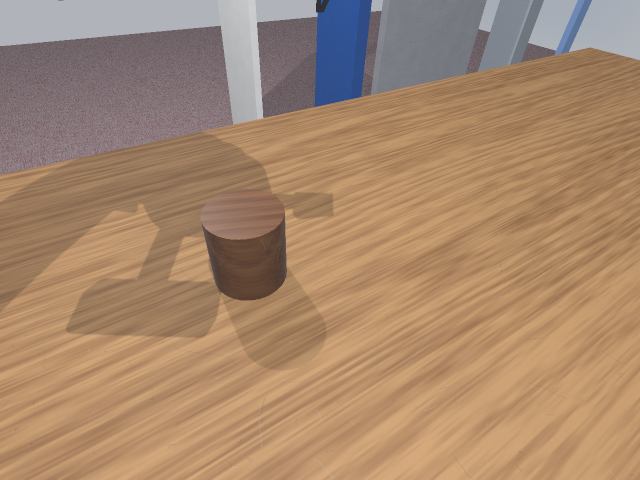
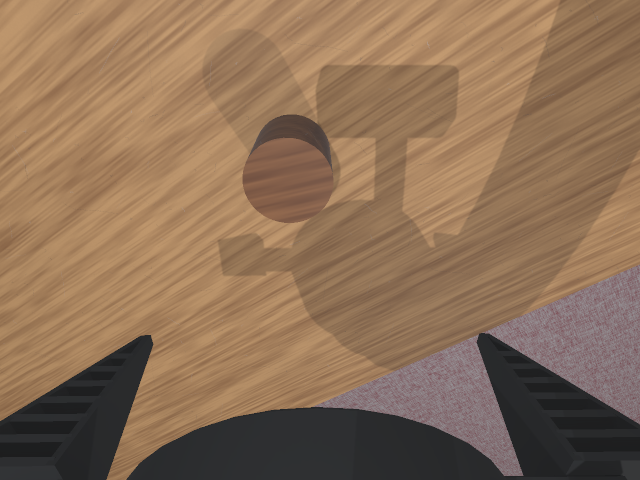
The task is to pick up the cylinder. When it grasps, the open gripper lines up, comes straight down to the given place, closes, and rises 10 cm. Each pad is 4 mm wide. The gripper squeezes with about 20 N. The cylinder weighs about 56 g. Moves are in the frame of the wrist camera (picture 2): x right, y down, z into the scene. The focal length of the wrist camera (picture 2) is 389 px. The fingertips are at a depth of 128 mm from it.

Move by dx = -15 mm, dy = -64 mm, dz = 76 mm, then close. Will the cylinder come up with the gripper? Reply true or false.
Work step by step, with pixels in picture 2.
Open fingertips: (186, 180) and (391, 180)
Their height above the table: 54 mm
Way in: clear.
Between the pads: nothing. They close 2 mm short of it.
Answer: false
